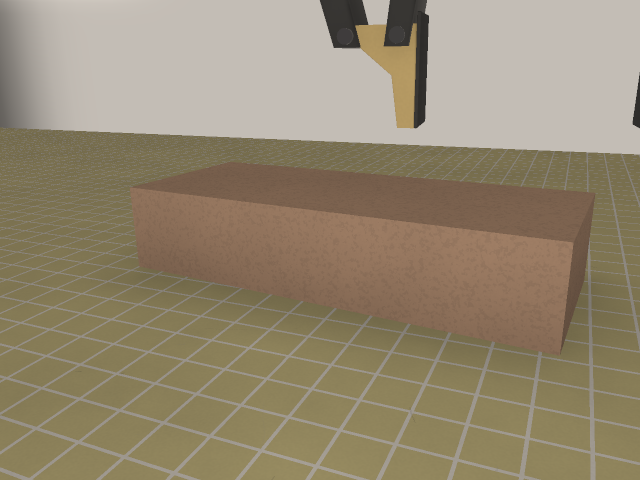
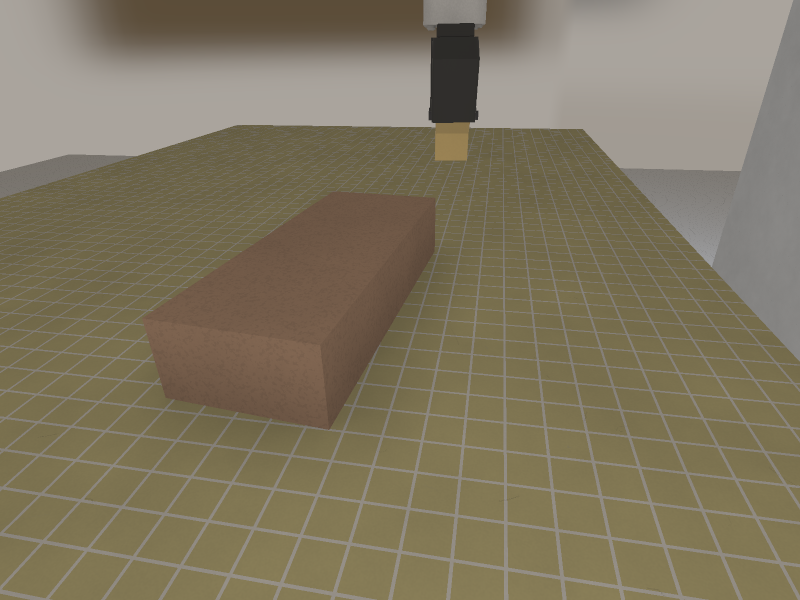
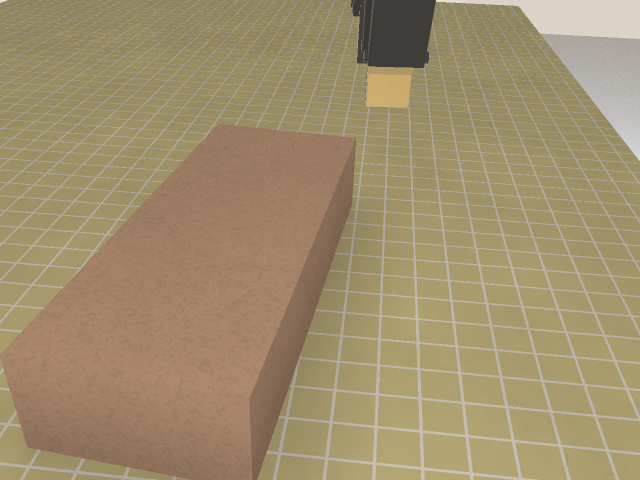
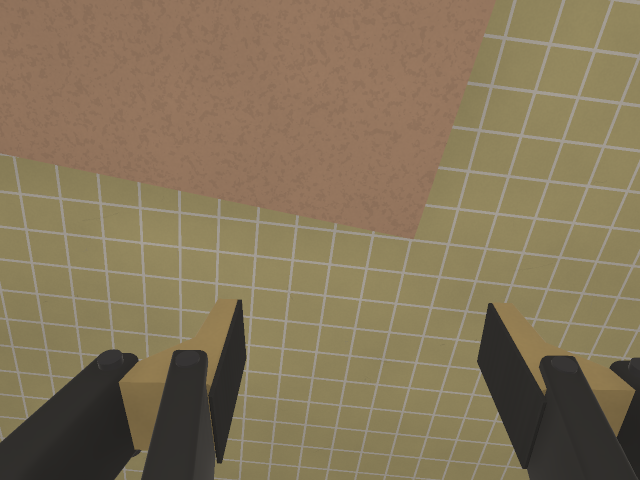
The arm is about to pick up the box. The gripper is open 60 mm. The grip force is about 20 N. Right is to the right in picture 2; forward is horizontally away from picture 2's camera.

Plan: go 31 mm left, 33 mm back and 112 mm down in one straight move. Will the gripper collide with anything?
Yes.
